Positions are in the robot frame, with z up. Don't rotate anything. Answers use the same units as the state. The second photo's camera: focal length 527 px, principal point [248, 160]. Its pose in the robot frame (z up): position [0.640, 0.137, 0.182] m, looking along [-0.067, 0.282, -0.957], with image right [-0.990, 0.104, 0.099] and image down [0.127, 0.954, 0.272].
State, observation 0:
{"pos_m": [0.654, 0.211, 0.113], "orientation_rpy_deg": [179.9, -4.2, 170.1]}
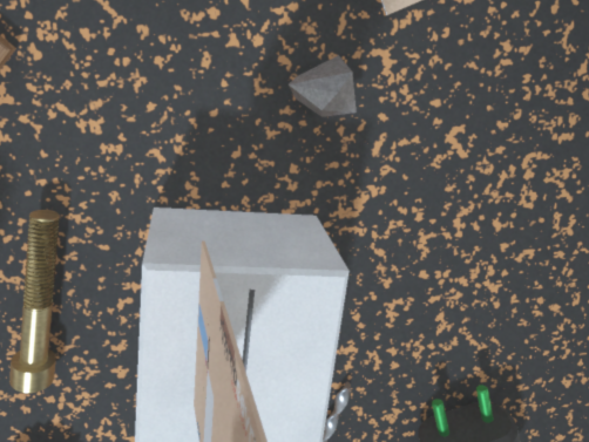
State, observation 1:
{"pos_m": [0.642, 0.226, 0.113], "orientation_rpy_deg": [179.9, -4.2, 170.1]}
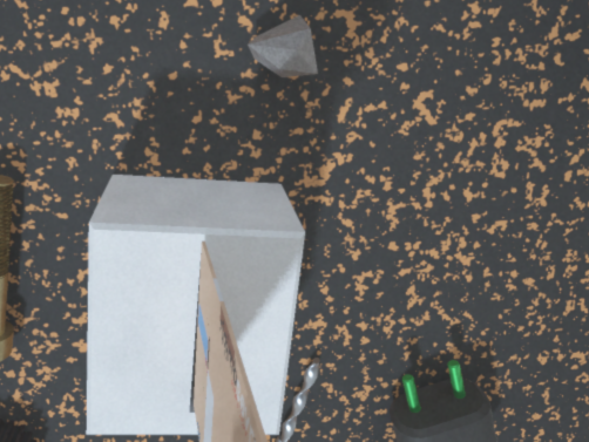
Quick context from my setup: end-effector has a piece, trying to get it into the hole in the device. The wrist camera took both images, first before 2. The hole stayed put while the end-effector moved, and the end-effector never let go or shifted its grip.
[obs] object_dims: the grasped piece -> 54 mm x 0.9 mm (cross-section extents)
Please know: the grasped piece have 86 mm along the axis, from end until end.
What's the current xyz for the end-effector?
[0.642, 0.226, 0.113]

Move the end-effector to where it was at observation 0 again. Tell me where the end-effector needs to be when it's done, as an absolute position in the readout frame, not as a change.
[0.654, 0.211, 0.113]

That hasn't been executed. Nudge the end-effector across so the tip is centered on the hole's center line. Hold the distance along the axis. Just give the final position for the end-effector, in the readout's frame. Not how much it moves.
[0.643, 0.230, 0.113]
